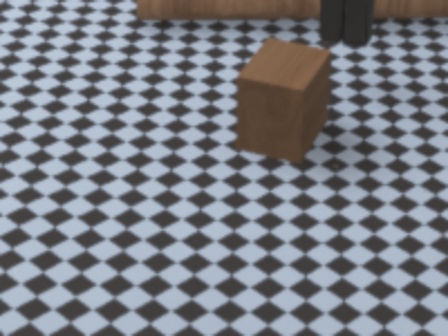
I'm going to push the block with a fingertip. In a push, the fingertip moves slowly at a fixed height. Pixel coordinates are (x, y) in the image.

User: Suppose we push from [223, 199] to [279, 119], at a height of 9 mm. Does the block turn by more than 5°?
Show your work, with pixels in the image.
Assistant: In the image, it goes mostly up.
The center of mass is at [284, 99]. Projected to the push's height, it's at [283, 114].
The push's line passes through the center of mass.
Pushing up, through the center of mass, slides it with almost no turn.
Answer: No
